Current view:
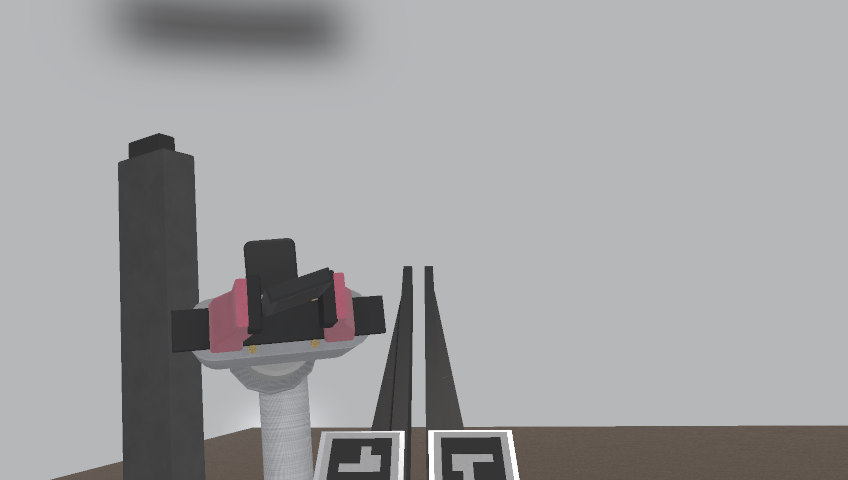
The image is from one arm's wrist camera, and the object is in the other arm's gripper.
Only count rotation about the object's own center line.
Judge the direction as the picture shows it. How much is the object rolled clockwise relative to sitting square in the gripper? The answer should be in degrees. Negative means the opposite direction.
-16

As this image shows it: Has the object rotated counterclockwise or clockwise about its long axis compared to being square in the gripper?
Counterclockwise

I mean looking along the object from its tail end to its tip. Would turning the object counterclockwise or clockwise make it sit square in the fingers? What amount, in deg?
Counterclockwise, 16°

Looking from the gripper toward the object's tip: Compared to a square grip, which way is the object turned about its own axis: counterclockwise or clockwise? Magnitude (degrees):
Clockwise, 16°
